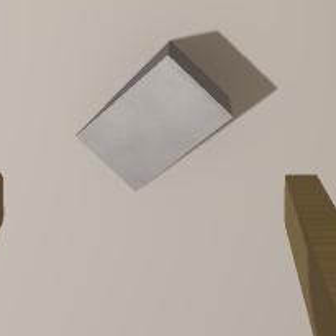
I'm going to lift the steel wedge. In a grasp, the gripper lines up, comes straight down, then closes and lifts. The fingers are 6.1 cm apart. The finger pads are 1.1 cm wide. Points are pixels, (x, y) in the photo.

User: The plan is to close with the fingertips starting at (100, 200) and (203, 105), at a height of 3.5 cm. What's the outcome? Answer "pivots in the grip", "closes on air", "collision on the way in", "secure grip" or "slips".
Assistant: closes on air
